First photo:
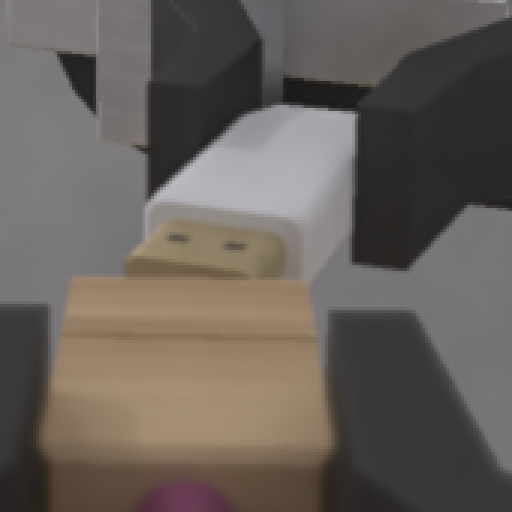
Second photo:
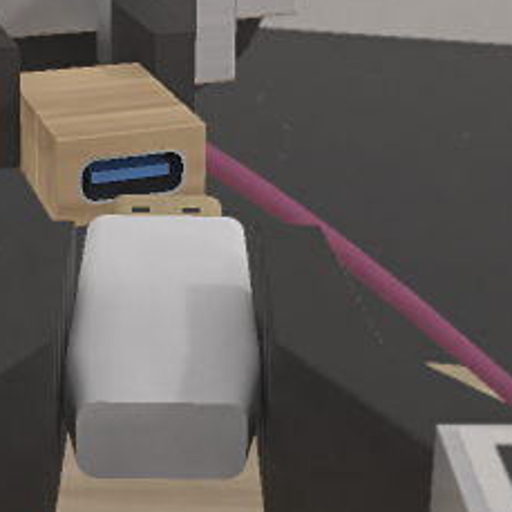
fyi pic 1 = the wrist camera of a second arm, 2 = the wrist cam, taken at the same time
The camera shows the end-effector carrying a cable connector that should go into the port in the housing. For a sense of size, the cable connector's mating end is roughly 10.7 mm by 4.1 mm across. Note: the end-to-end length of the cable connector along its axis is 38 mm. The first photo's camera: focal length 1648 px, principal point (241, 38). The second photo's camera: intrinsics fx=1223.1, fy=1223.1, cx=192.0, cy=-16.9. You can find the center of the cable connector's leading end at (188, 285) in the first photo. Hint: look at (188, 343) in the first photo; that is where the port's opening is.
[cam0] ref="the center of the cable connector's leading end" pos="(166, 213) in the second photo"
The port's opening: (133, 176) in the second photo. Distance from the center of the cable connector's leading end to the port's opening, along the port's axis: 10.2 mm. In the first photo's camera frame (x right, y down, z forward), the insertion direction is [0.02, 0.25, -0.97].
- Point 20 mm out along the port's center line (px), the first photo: (191, 238)
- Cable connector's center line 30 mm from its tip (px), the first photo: (300, 163)
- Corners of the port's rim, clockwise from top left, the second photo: (81, 162), (182, 150), (182, 189), (81, 202)
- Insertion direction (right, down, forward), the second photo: [-0.35, -0.22, 0.91]
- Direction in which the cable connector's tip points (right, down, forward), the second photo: [-0.01, -0.22, 0.98]
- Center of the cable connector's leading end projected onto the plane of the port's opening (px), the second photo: (134, 175)
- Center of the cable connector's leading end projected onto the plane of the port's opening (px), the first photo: (187, 342)

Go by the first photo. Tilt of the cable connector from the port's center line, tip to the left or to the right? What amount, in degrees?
Left, 20 degrees

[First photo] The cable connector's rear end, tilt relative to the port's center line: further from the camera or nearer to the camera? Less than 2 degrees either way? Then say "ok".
ok

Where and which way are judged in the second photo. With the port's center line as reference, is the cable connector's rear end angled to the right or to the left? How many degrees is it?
Left, 20 degrees
